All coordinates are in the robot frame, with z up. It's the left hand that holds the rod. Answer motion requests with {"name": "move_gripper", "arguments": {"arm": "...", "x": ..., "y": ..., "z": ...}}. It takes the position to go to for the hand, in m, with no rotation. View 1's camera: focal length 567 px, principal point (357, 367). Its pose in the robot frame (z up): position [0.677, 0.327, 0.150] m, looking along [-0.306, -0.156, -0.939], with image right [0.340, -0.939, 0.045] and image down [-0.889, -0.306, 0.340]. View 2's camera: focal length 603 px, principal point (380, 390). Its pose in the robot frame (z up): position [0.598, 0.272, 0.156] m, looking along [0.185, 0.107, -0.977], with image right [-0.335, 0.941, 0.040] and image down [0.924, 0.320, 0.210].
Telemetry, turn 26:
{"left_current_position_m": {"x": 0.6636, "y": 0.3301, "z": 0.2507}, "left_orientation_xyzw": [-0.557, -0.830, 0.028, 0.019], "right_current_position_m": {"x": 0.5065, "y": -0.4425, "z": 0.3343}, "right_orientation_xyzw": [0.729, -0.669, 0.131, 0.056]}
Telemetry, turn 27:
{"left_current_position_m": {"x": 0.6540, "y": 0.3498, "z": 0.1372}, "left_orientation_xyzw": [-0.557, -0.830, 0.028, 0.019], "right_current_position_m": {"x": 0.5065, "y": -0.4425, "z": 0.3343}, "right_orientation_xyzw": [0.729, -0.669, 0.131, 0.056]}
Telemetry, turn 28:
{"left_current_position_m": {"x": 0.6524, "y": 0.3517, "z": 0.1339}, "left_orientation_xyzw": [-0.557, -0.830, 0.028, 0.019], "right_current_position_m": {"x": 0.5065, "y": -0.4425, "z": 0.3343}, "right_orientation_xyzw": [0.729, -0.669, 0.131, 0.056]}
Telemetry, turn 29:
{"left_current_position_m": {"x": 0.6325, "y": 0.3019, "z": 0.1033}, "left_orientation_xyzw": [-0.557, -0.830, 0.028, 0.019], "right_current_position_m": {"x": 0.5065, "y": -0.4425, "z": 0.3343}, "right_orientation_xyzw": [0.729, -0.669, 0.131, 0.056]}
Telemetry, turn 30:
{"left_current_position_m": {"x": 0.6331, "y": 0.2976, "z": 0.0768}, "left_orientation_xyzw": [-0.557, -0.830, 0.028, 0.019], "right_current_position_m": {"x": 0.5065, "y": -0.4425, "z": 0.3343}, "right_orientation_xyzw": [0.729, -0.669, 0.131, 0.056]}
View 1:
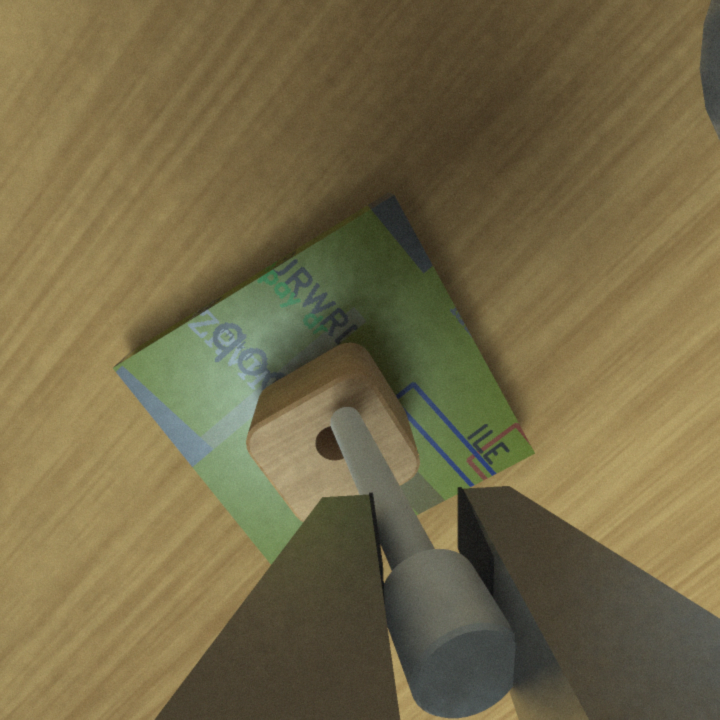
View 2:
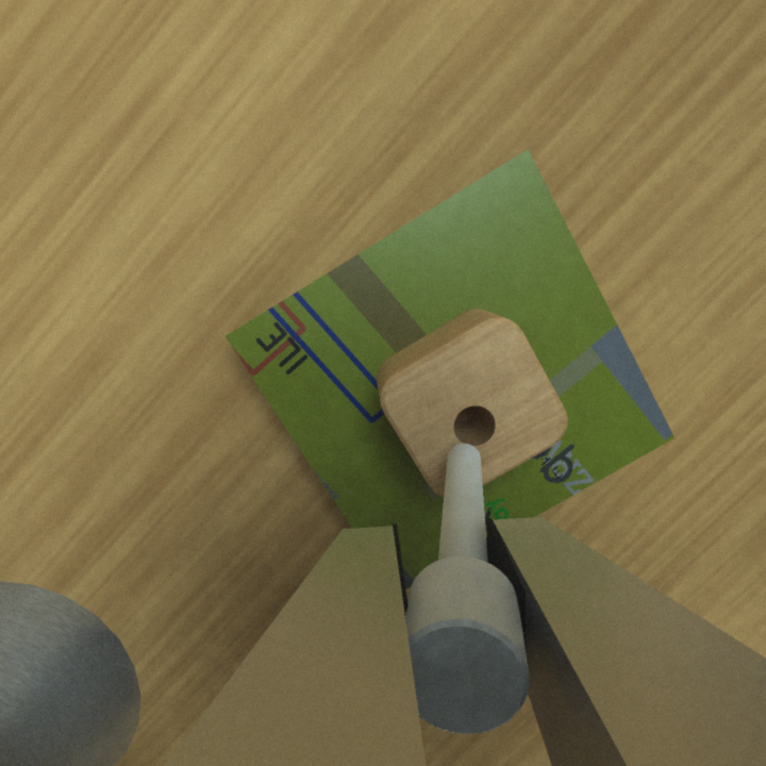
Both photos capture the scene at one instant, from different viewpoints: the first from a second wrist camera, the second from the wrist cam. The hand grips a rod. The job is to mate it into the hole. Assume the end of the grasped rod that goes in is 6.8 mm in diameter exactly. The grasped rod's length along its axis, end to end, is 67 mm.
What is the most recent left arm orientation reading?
[-0.557, -0.830, 0.028, 0.019]
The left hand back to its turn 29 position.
{"name": "move_gripper", "arguments": {"arm": "left", "x": 0.6325, "y": 0.3019, "z": 0.1033}}
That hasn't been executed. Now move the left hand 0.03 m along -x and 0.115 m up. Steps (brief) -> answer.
Now at {"x": 0.6331, "y": 0.2976, "z": 0.0768}
Move by {"x": -0.0300, "y": 0.0000, "z": 0.1150}
x: 0.6331 - 0.0300 = 0.6031
y: 0.2976 + 0.0000 = 0.2976
z: 0.0768 + 0.1150 = 0.1918
Answer: {"name": "move_gripper", "arguments": {"arm": "left", "x": 0.6031, "y": 0.2976, "z": 0.1918}}
